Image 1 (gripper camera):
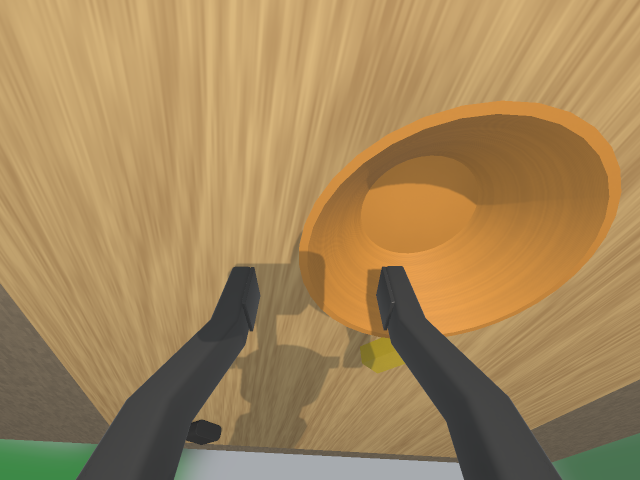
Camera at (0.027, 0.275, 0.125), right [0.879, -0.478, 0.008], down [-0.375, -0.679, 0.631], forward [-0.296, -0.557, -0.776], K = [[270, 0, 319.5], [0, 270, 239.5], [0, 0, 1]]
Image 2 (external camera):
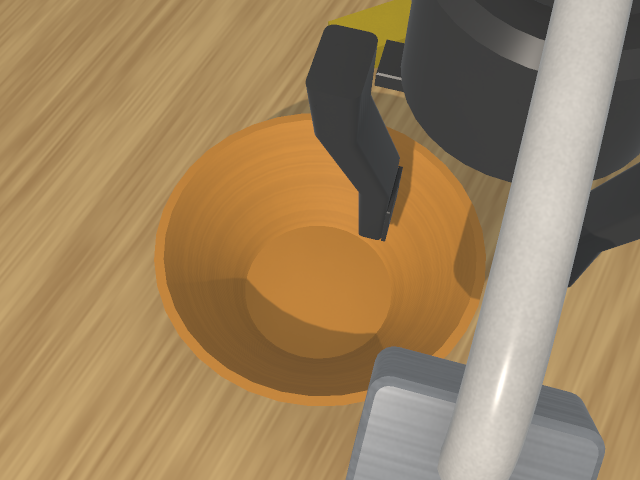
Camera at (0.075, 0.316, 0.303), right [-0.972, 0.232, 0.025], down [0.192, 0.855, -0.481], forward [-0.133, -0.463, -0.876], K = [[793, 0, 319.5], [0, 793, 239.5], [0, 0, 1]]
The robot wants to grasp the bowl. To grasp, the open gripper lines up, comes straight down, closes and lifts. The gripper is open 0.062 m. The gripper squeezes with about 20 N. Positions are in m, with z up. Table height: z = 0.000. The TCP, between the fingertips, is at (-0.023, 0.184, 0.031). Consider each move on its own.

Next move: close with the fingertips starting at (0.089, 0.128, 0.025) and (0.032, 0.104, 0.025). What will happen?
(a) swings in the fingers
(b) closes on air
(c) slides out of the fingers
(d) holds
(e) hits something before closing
c

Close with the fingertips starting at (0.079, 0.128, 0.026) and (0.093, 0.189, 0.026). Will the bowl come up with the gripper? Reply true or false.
false
